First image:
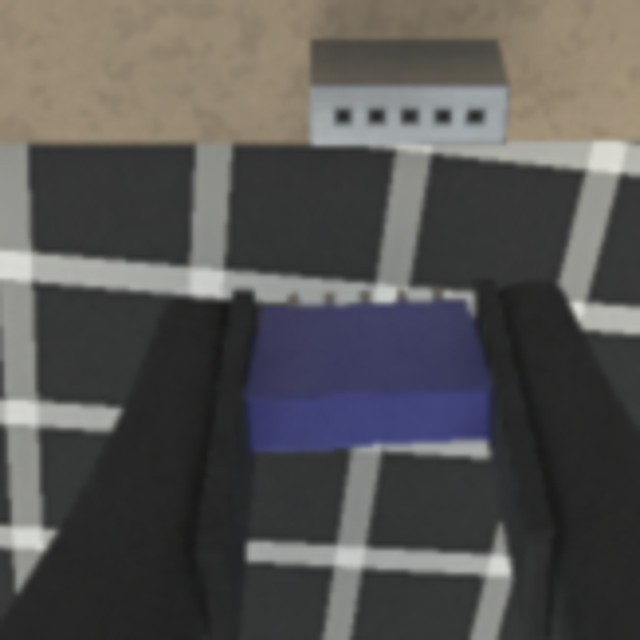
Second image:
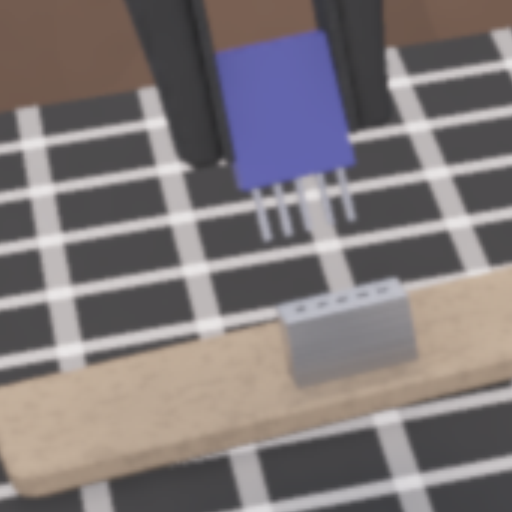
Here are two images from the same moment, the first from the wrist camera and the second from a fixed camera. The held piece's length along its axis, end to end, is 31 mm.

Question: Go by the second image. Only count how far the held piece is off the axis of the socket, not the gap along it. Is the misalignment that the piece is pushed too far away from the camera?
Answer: No
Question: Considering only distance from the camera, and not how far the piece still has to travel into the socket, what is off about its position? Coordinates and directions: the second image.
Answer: It is too close to the camera
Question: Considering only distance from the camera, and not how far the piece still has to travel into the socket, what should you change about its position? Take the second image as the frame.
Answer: Move it farther from the camera
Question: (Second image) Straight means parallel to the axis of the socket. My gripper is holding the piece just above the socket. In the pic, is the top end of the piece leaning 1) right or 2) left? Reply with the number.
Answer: 2
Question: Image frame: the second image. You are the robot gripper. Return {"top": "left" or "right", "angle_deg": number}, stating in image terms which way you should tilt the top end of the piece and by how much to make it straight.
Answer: {"top": "right", "angle_deg": 3}
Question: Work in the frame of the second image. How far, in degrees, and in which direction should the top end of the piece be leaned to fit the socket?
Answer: 3° to the right
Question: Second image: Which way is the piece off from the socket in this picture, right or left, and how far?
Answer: Left, 3 mm
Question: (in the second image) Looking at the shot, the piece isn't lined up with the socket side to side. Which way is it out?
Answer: Left
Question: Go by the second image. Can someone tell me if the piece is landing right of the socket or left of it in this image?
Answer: It's landing left of it.
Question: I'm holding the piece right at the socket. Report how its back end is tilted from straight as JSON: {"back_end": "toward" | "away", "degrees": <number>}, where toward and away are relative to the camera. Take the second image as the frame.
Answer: {"back_end": "away", "degrees": 16}
